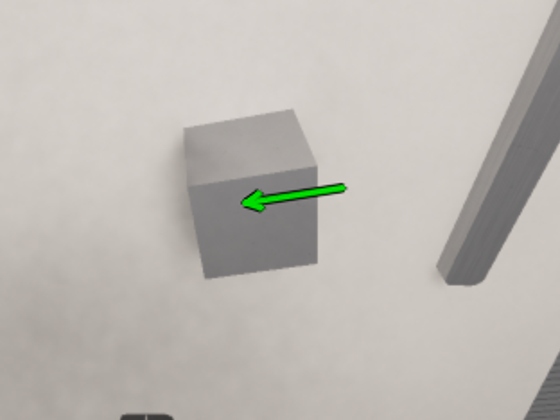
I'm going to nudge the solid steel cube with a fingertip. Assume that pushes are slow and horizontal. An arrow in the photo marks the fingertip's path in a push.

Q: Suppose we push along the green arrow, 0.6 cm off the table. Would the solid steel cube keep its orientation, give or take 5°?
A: No.
